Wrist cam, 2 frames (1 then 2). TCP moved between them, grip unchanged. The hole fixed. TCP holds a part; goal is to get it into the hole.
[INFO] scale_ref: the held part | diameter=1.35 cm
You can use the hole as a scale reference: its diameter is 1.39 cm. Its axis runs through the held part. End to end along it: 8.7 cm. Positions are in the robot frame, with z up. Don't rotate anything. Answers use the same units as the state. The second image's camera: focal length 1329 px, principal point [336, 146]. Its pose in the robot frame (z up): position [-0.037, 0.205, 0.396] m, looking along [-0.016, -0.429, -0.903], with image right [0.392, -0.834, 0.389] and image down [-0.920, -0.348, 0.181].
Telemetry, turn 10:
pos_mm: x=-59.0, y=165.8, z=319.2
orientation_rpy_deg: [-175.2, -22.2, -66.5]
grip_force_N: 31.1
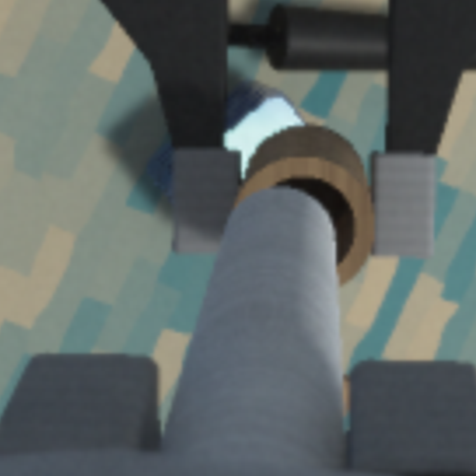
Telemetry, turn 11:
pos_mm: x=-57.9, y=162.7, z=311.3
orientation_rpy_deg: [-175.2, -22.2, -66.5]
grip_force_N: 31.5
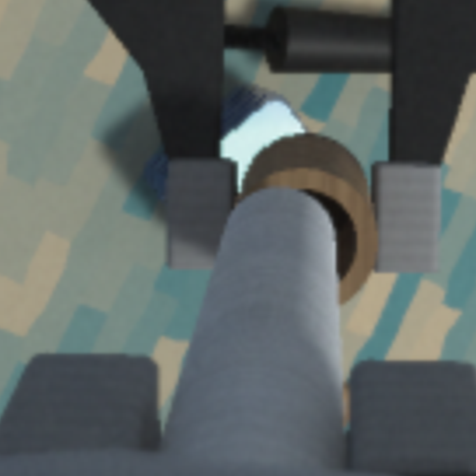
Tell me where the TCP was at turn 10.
x=-59.0, y=165.8, z=319.2

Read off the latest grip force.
31.5 N

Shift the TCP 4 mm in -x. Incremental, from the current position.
x=-4.0, y=0.0, z=0.0
